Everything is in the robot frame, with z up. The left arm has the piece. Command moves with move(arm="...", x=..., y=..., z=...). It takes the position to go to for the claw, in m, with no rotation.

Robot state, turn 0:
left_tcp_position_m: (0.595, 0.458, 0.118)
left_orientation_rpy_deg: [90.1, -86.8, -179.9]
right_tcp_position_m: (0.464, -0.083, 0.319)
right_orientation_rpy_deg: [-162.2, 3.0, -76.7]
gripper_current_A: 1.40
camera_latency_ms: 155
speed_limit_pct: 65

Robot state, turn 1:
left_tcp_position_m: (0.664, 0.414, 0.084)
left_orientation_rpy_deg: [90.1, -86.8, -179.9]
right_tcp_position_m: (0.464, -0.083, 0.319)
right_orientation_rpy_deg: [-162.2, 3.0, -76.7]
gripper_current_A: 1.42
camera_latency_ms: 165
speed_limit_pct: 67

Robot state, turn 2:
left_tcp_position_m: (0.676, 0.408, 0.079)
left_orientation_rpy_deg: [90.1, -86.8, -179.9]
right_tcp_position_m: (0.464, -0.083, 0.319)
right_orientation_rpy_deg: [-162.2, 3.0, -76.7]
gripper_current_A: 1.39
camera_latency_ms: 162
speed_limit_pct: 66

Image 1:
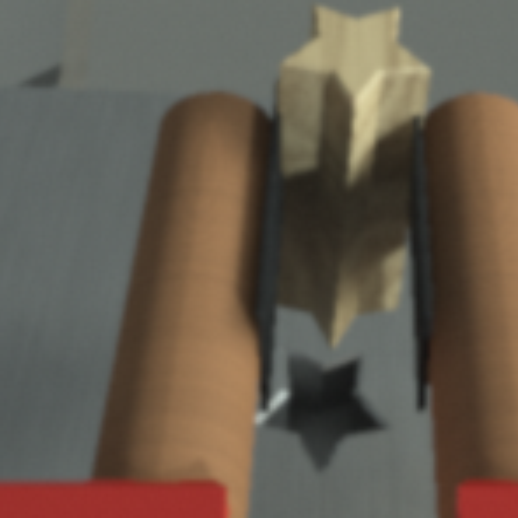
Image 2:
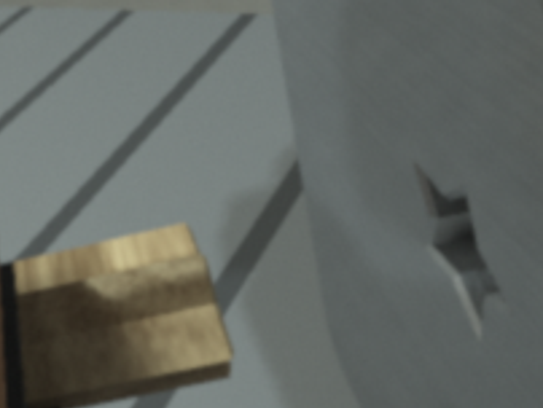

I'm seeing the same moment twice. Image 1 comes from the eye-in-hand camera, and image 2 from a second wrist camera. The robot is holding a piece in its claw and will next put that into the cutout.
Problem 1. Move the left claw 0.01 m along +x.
move(arm="left", x=0.686, y=0.408, z=0.079)
